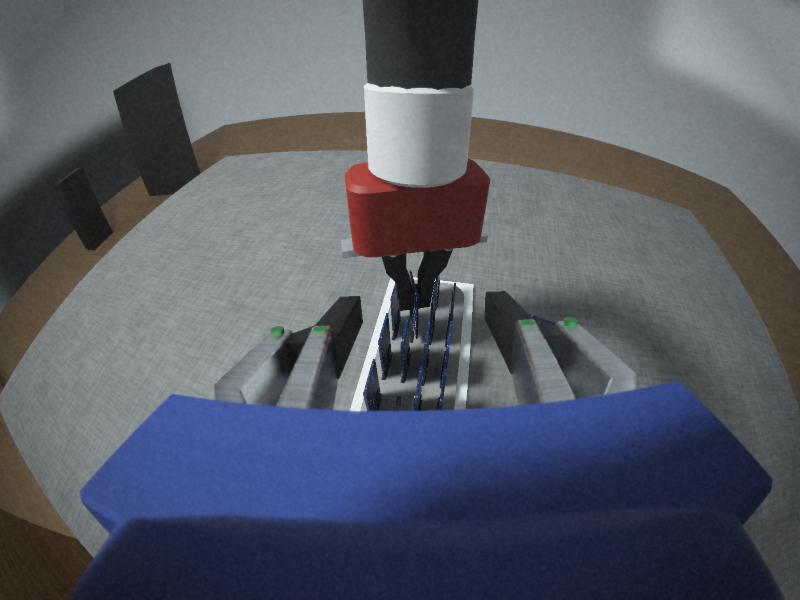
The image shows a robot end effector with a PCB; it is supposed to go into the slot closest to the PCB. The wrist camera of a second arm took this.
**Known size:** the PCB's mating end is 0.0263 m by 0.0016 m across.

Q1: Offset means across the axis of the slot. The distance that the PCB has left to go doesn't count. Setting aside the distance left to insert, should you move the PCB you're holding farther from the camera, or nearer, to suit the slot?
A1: Farther
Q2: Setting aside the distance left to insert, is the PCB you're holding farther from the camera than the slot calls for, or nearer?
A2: Nearer
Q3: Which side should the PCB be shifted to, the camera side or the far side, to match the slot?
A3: The far side, 2.8 mm.
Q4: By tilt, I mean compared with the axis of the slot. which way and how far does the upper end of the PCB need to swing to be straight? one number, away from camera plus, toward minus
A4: +6°
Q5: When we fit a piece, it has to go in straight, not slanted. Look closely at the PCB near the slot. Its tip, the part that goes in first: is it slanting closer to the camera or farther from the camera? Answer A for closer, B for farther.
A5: B
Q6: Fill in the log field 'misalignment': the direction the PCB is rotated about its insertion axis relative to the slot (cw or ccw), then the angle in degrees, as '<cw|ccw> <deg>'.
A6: ccw 21
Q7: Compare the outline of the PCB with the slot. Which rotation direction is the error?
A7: Counterclockwise
